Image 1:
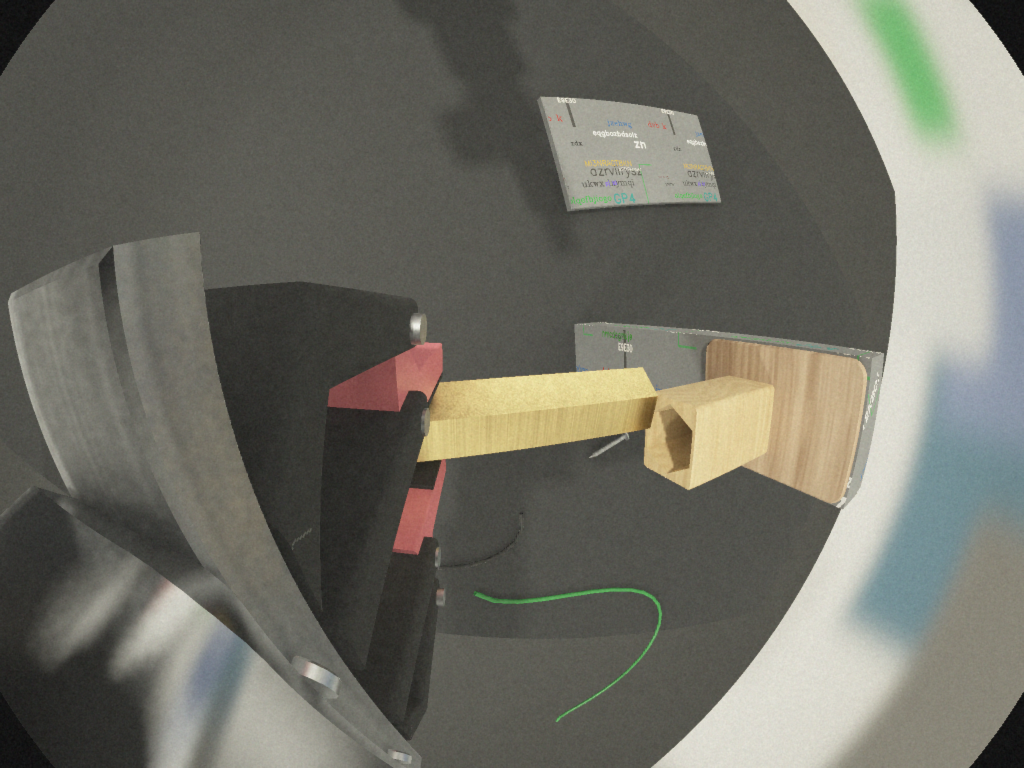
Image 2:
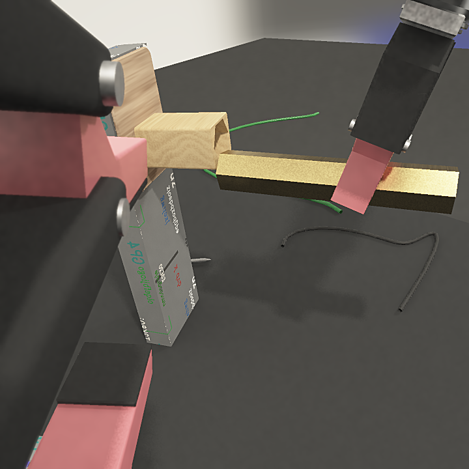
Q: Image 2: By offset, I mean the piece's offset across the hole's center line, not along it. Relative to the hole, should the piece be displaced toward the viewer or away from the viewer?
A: Away from the viewer
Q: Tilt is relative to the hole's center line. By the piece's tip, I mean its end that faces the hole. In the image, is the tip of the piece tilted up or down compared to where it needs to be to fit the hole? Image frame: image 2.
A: up
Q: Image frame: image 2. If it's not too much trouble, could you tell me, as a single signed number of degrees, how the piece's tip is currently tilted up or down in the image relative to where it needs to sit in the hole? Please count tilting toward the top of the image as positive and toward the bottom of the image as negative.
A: +3°
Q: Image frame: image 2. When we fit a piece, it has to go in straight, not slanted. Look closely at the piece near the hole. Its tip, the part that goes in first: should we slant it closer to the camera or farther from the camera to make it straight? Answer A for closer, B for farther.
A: A
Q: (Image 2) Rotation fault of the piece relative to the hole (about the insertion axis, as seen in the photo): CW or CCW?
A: CW
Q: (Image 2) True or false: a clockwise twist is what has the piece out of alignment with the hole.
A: True
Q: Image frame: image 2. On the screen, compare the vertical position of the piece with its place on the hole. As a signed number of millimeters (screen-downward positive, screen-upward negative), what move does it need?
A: -14.4 mm
